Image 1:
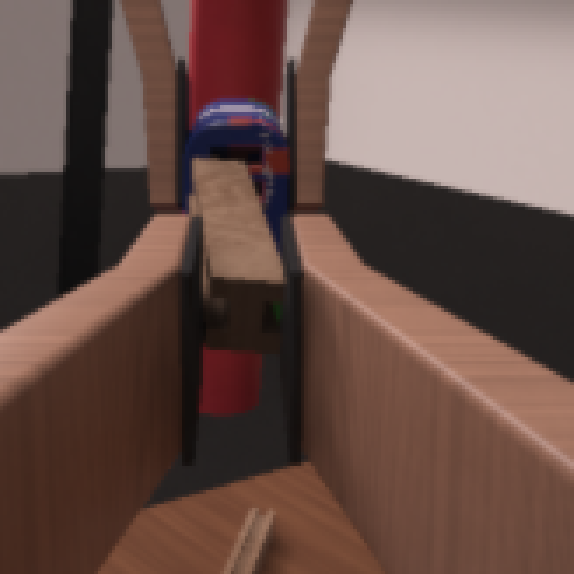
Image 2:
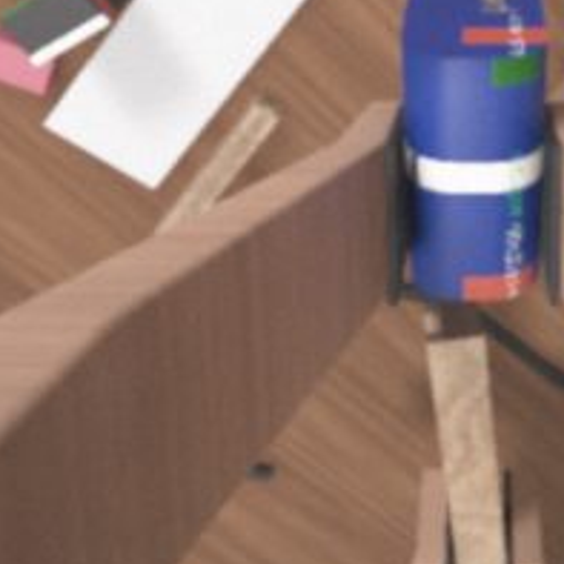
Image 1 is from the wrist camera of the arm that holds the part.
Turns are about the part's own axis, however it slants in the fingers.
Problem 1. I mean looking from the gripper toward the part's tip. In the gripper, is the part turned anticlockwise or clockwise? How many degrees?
clockwise, 6 deg
